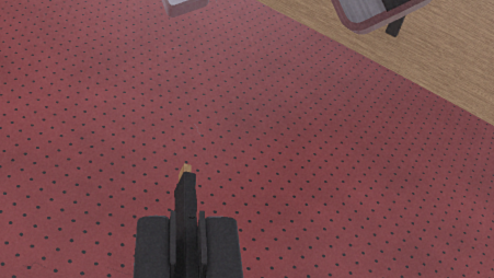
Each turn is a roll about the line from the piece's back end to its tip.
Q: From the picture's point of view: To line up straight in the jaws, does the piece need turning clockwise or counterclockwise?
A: Counterclockwise
